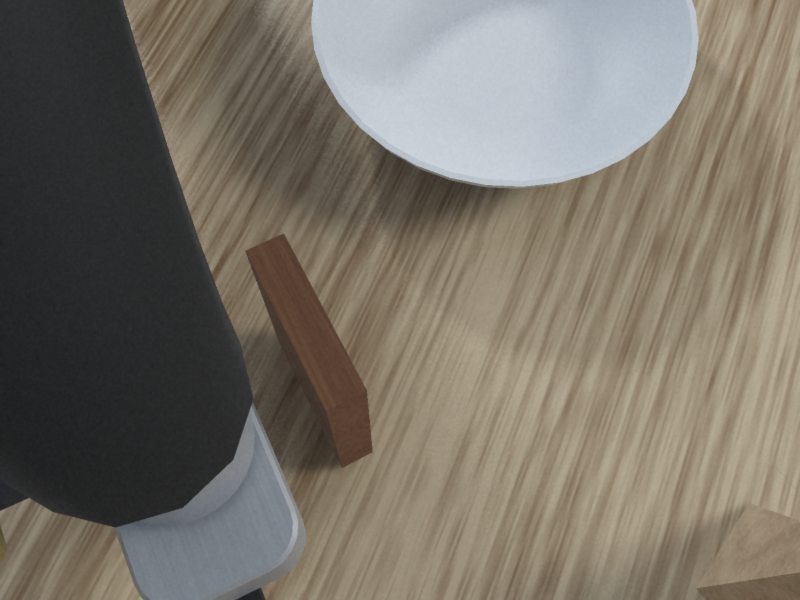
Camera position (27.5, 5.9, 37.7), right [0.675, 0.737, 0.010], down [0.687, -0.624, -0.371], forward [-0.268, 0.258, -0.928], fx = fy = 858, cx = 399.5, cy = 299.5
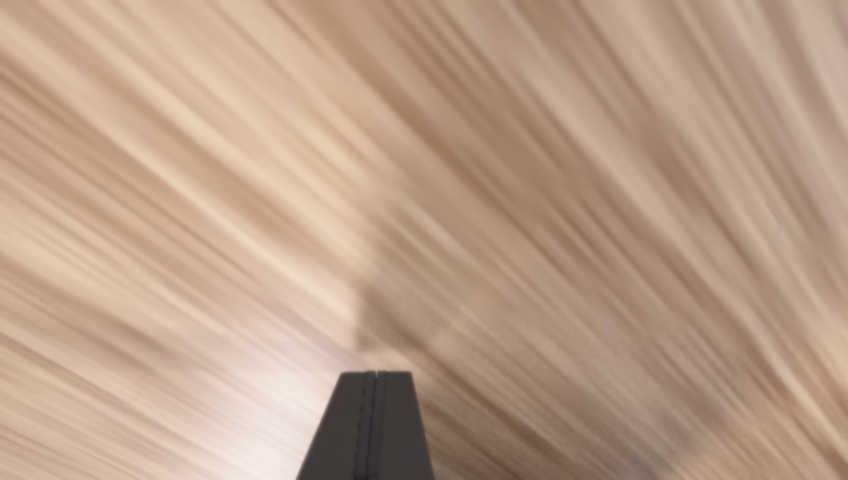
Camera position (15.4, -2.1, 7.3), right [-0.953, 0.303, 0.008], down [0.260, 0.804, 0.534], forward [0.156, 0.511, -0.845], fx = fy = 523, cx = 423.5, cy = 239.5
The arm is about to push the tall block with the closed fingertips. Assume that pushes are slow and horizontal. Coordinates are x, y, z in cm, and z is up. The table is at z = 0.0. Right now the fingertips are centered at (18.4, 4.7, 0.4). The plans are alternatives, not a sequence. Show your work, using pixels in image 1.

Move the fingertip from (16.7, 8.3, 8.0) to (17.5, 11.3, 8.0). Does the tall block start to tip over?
Center of mass: (315, 362)
Path: (240, 356) to (316, 320)
The push is 8.0 cm up, and the edge of the base is 0.8 cm past the center of mass.
Tipping takes table friction over about 0.1, and most tables have more.
Answer: Yes.

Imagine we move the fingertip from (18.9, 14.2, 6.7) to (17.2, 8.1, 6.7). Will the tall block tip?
Center of mass: (315, 362)
Path: (400, 308) to (249, 381)
The push is 6.7 cm up, and the edge of the base is 0.8 cm past the center of mass.
Tipping takes table friction over about 0.1, and most tables have more.
Answer: Yes.
